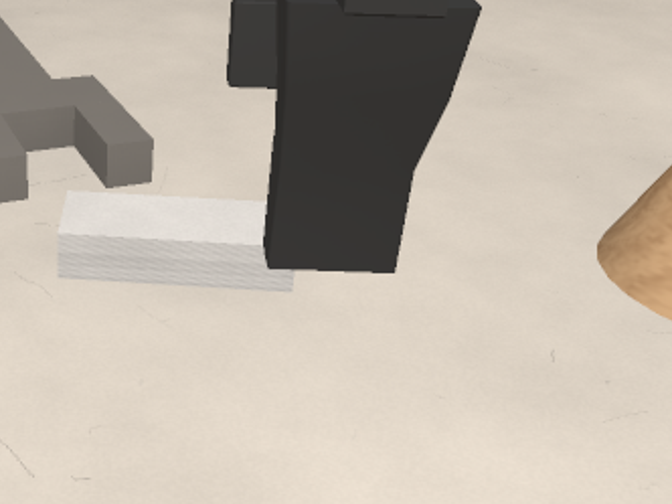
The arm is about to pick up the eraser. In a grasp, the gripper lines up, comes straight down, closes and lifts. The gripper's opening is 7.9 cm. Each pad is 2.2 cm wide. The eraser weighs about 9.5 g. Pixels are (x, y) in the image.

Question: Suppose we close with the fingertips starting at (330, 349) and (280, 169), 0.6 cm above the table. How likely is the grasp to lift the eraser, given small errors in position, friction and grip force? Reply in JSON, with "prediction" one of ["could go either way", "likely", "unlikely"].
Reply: {"prediction": "likely"}
